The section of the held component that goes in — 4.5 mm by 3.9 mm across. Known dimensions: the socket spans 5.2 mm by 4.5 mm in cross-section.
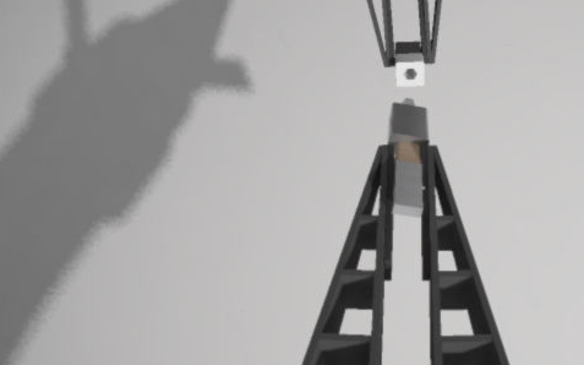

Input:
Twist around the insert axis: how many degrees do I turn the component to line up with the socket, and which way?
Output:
12°, counterclockwise
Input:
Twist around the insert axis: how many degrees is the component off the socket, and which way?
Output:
12°, clockwise
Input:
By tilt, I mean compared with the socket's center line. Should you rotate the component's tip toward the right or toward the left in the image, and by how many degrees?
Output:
Toward the left, 2°
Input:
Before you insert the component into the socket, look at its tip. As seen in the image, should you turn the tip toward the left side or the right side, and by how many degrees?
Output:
The left side, 2 degrees
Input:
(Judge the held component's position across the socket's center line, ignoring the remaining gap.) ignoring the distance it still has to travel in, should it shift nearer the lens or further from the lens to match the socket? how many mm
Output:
further from the lens, 2 mm
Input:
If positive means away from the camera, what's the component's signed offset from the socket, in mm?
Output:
-2 mm
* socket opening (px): (410, 74)
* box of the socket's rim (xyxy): [403, 68, 416, 80]
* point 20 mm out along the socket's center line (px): (412, 96)
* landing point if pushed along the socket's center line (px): (405, 70)
